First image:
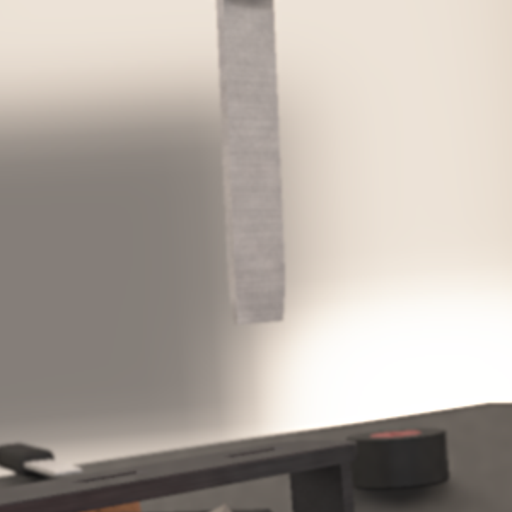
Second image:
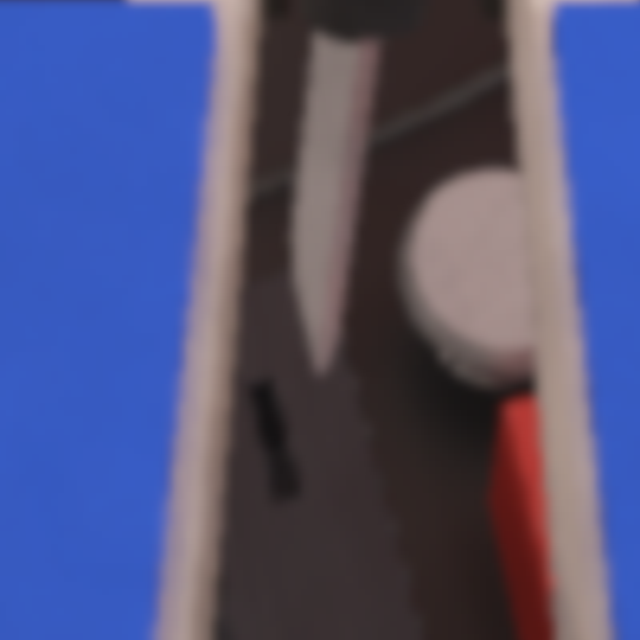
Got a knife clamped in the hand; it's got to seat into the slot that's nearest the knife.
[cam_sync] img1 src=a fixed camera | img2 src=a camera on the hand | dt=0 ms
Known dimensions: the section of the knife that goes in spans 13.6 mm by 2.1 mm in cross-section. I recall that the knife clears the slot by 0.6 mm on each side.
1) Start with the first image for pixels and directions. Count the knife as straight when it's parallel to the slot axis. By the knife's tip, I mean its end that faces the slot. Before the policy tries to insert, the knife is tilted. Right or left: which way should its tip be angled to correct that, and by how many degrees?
Right, 2 degrees
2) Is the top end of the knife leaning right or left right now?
Right
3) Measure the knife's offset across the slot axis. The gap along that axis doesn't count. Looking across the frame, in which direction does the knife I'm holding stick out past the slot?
To the right.
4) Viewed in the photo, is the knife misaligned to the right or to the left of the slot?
Right
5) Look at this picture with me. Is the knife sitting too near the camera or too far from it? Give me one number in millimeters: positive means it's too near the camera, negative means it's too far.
+3.2 mm
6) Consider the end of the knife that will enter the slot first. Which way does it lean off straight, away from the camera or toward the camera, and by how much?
Away from the camera, 2°
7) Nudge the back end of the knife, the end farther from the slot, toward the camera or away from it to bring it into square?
Away from it
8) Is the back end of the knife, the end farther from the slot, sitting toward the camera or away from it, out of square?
Toward the camera
